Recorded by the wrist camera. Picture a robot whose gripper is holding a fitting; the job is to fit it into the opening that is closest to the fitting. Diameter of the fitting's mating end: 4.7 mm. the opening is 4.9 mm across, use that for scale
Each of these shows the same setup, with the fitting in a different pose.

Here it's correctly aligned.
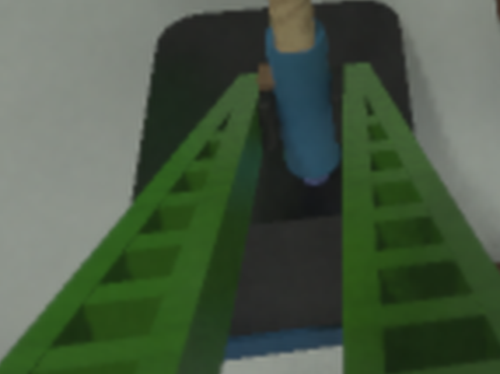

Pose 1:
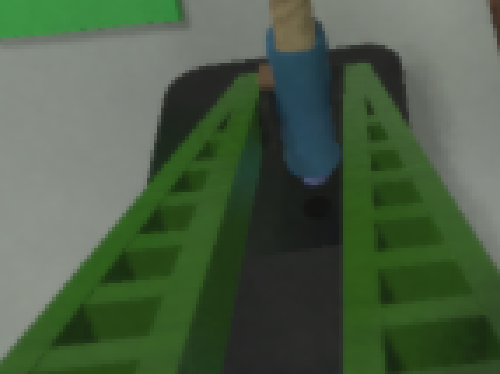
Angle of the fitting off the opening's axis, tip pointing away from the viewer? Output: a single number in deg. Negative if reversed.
8

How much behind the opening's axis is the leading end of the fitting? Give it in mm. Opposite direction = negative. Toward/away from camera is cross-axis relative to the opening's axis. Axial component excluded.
2.3

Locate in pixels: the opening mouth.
(317, 207)

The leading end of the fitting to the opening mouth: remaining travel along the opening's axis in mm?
5.4 mm

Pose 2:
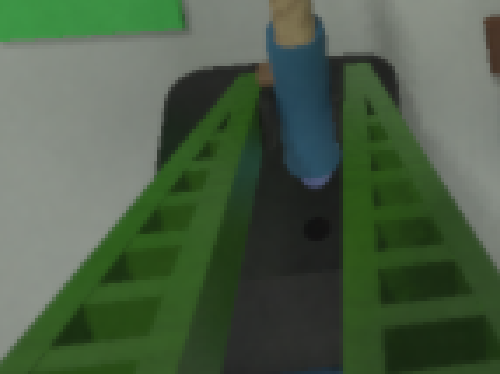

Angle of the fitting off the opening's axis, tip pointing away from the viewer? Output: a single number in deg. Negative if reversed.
-2

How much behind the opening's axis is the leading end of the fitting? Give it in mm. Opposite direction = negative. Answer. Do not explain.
-0.6

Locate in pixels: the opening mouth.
(317, 229)

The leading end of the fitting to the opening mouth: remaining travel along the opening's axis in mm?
15.9 mm

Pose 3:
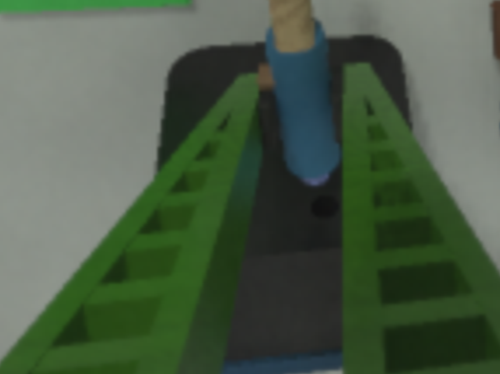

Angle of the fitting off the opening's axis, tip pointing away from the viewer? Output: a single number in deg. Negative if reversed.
0

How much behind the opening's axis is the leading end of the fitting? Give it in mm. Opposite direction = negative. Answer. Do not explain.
-0.9

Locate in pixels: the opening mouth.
(324, 206)

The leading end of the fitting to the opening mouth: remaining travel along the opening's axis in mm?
10.9 mm

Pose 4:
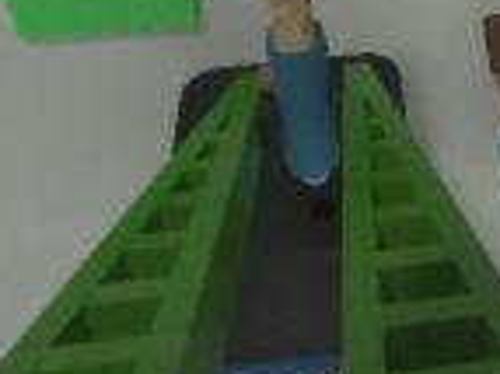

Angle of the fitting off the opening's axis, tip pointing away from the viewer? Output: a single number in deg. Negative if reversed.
4

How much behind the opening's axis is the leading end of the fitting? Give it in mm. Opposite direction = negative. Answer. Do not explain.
-7.9

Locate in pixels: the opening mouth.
(324, 209)

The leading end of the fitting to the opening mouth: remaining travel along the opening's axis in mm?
19.4 mm

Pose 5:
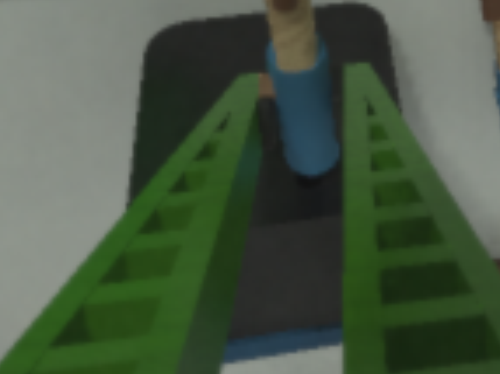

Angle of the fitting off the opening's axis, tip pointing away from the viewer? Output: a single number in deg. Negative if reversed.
8

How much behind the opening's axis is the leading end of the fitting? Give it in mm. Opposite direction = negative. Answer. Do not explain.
1.0

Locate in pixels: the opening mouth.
(309, 176)

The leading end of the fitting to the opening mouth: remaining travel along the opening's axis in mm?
1.4 mm

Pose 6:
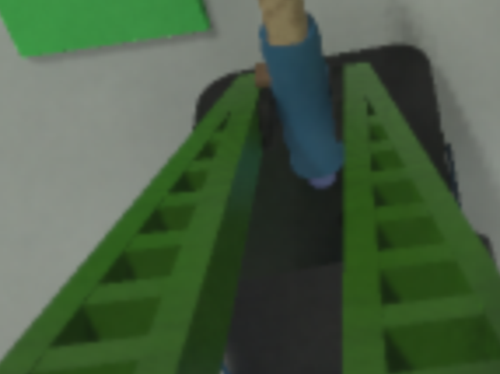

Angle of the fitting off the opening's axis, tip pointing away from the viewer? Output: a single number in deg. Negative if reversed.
2

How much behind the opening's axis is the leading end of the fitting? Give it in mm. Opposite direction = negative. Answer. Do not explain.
3.6

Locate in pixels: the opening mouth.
(352, 217)

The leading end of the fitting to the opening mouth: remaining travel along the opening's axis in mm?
8.1 mm

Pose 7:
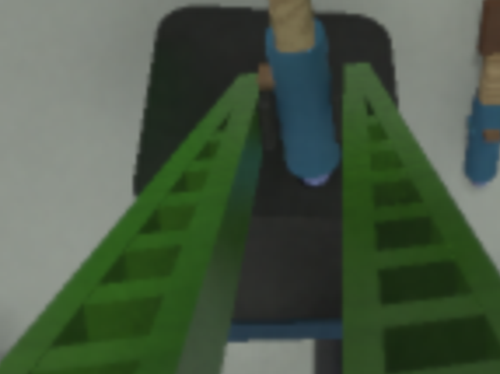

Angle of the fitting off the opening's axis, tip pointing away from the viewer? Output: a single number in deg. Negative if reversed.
1

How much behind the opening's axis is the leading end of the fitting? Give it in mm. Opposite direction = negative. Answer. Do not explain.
-5.4

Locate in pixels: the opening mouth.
(311, 176)

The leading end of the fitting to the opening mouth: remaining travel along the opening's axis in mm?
8.3 mm
